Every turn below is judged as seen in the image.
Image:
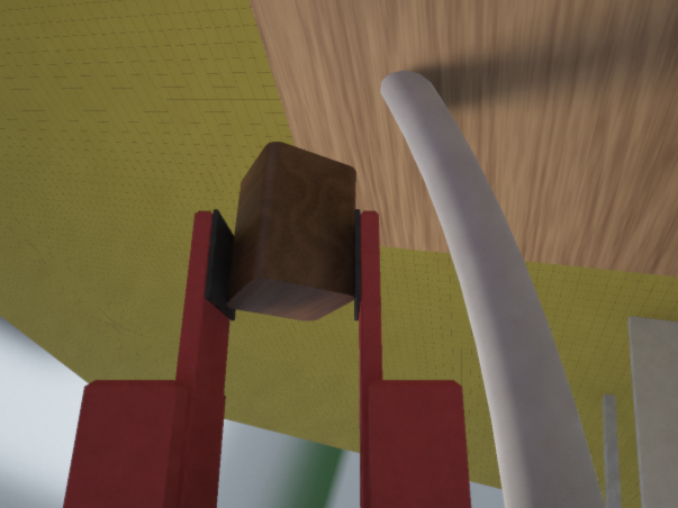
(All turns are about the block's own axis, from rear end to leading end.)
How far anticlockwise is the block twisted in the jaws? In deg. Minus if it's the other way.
-30
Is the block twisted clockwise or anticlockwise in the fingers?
Clockwise
